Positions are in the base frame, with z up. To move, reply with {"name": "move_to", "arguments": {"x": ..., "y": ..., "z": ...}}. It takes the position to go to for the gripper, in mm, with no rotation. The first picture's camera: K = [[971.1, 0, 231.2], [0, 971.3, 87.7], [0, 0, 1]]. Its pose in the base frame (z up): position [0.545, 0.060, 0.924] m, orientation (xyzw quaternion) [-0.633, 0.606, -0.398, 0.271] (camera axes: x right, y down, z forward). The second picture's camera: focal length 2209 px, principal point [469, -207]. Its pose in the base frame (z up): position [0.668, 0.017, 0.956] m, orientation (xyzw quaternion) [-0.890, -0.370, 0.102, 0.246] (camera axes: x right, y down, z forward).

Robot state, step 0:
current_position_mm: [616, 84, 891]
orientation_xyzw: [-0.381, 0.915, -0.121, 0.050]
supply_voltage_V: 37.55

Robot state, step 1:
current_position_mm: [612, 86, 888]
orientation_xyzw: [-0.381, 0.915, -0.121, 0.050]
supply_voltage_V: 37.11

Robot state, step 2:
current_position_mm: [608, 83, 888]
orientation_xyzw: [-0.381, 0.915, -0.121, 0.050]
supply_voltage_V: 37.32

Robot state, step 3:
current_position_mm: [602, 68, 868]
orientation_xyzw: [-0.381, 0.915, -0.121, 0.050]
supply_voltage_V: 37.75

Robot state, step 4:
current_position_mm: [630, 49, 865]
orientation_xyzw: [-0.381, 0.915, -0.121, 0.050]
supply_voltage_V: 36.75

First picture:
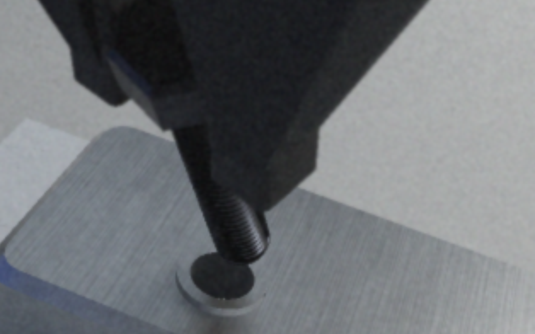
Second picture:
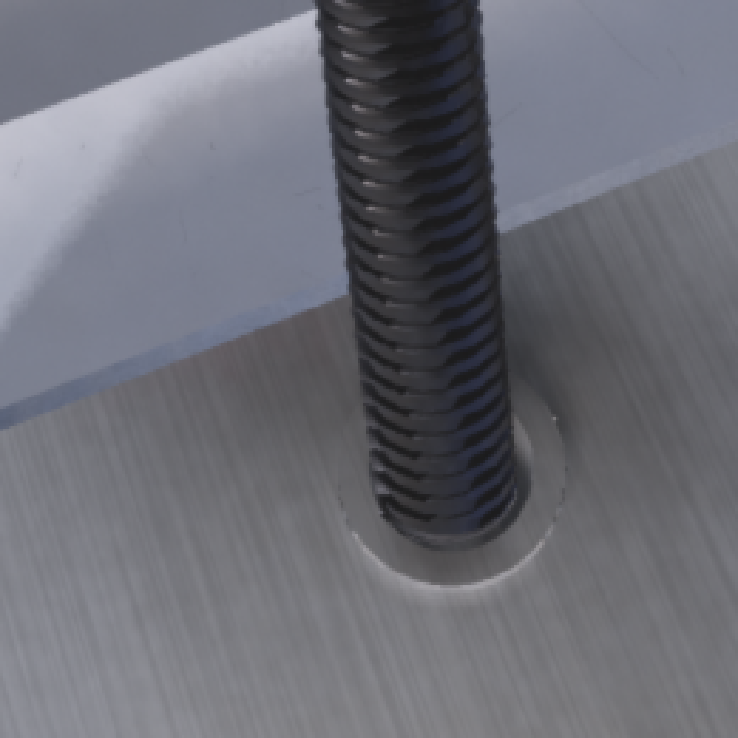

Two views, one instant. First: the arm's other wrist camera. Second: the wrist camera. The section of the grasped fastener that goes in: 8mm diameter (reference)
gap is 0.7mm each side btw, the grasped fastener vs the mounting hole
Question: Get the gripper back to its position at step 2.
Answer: {"name": "move_to", "arguments": {"x": 608, "y": 83, "z": 888}}
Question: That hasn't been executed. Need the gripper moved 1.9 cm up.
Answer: {"name": "move_to", "arguments": {"x": 630, "y": 49, "z": 884}}
